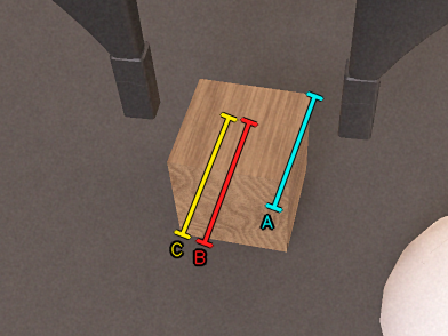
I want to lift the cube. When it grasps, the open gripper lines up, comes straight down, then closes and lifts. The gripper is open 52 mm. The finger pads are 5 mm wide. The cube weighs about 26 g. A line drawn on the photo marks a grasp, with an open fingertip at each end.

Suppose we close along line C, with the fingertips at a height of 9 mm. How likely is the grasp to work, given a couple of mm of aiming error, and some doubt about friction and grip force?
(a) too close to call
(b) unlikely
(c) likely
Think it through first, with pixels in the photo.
Open fingertips: (182, 234) and (228, 117)
Way in: clear.
The fingers overlap it by 26 mm from their tips.
Width at the pads: 34 mm
Once gripped, the pads press on it head-on.
Weight: about 26 g
Center of mass: (243, 166), 13 mm horizontally from the middle of where it's gripped
The pads can hold that.
Answer: c
